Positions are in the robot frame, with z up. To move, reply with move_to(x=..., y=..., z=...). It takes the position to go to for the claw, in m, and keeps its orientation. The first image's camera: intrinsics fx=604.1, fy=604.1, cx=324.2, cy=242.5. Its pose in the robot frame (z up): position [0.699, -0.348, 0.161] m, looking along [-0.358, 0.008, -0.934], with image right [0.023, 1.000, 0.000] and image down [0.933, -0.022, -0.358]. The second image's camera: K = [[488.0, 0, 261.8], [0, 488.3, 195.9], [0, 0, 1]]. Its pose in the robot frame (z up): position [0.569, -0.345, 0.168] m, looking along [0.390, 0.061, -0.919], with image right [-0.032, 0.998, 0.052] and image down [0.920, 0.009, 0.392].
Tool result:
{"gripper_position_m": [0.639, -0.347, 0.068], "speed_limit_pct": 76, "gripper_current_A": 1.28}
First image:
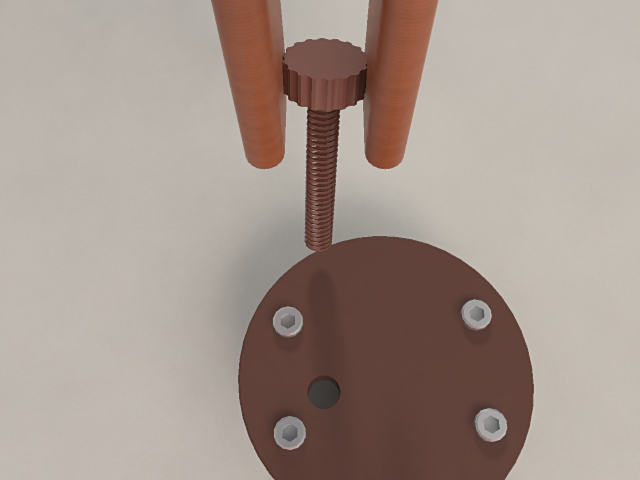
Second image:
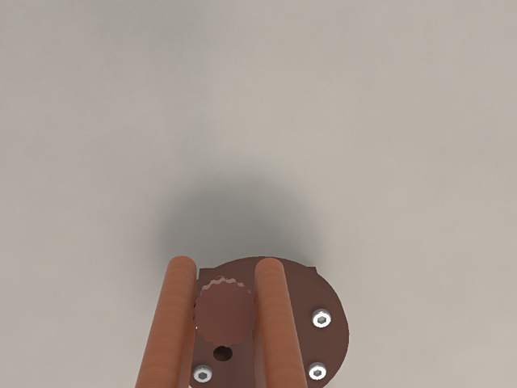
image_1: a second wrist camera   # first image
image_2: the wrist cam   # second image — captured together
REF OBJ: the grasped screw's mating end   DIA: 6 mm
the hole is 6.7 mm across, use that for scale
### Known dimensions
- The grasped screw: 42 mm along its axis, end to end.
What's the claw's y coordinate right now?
-0.347
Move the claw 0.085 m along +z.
move_to(x=0.639, y=-0.347, z=0.153)
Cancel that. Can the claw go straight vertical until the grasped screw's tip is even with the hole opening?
move_to(x=0.639, y=-0.347, z=0.063)
